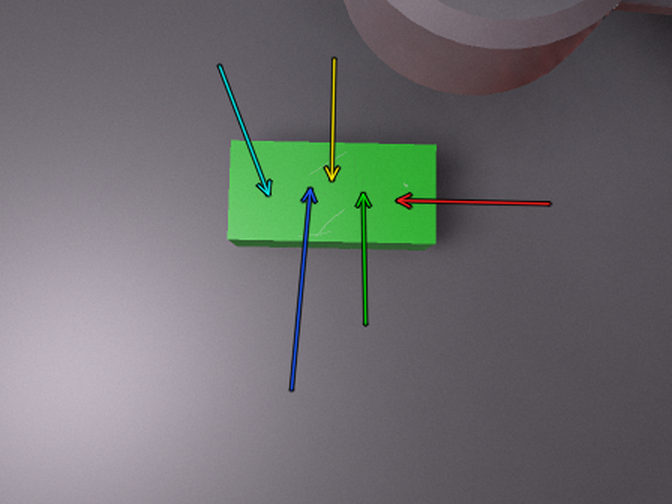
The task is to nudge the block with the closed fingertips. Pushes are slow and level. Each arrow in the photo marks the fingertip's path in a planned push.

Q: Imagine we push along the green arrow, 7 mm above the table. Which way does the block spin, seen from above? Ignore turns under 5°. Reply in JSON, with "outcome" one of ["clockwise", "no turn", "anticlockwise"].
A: {"outcome": "anticlockwise"}
